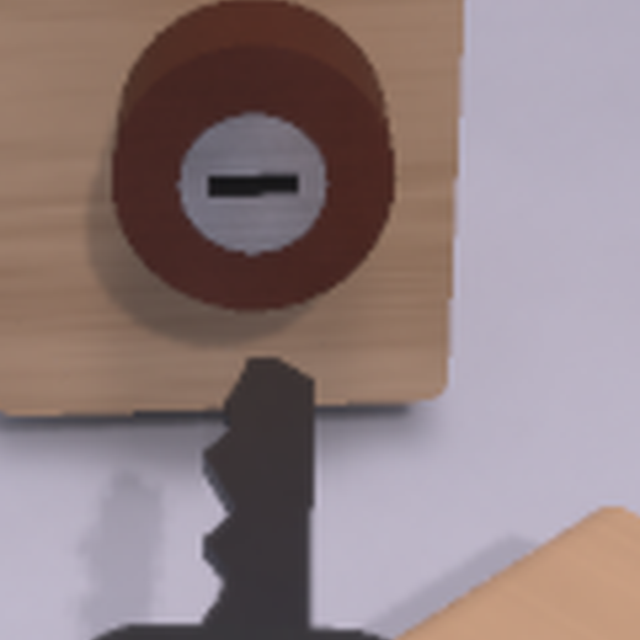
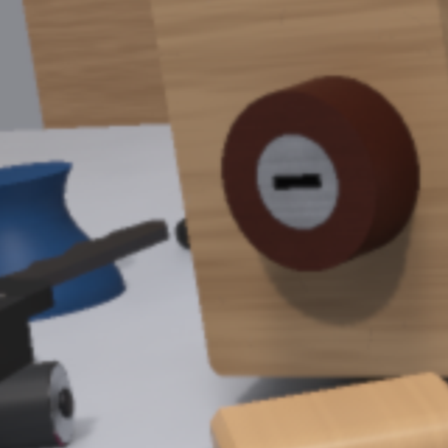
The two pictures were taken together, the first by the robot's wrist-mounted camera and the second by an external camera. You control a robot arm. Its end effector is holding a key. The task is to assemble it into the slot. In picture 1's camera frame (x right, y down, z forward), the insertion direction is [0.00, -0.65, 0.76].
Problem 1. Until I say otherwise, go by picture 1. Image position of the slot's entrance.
(253,185)
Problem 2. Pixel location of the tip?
(263,368)
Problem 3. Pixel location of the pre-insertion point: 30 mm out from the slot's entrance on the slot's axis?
(255,341)
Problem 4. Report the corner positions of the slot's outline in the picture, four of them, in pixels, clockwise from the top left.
(207,176), (298,172), (298,194), (208,198)
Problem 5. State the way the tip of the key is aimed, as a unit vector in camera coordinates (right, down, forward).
[0.04, -0.67, 0.74]
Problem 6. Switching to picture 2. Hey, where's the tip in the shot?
(158,226)
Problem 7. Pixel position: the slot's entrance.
(297,181)
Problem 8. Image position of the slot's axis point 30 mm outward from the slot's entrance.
(181,225)
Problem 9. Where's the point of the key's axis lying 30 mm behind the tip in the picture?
(21,281)
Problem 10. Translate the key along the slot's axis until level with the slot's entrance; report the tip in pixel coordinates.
(299,174)
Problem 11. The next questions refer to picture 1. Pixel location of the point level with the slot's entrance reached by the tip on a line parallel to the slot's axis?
(259,174)
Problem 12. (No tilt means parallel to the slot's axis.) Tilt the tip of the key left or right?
Left
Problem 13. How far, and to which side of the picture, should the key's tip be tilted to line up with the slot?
3° to the left
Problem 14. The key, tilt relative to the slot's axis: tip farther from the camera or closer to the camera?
closer
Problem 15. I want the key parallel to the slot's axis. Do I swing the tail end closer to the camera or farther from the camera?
closer
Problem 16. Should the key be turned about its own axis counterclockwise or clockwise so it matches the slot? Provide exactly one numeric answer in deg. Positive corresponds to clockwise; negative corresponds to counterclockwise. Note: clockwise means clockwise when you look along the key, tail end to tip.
-3
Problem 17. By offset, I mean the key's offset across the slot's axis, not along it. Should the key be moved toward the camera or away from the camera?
away from the camera
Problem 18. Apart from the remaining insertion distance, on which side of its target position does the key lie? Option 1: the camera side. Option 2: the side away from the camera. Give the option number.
1
